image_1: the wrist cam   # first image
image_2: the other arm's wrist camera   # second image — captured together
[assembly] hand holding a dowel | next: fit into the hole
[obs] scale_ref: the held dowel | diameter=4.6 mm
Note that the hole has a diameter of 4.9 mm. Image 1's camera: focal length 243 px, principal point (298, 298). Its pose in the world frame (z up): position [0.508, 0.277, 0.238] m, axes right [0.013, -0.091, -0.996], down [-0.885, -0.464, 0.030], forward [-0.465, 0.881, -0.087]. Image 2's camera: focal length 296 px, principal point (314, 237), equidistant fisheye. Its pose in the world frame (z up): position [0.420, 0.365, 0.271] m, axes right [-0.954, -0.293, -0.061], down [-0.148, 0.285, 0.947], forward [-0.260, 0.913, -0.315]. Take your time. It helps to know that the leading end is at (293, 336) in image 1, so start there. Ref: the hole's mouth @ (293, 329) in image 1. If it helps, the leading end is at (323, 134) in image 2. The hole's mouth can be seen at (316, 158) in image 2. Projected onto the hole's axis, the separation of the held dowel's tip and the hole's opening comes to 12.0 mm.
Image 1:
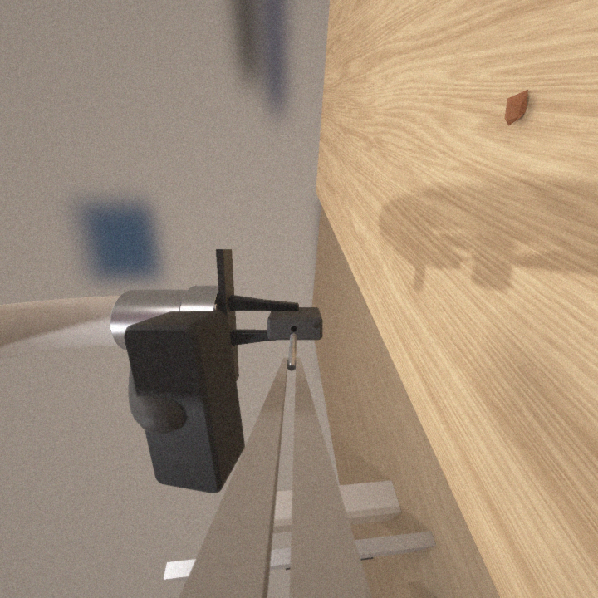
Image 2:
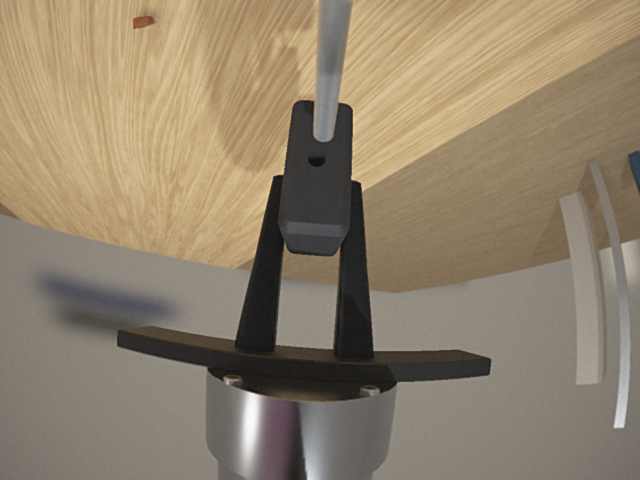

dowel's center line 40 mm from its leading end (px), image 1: (291, 362)
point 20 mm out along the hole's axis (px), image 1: (293, 338)
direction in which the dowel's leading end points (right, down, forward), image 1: [0.00, -0.21, 0.98]
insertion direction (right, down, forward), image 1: [0.00, -0.21, 0.98]
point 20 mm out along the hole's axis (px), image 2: (319, 113)
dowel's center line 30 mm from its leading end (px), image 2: (333, 30)
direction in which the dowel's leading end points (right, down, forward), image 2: [-0.02, 0.23, 0.97]
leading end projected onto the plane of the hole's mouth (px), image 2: (321, 159)
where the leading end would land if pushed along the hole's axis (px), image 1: (293, 330)

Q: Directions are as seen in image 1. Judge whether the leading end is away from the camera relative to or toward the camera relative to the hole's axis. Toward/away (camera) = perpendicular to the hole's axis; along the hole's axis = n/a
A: away

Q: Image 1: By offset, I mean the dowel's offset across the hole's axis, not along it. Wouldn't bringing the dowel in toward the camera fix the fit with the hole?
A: Yes
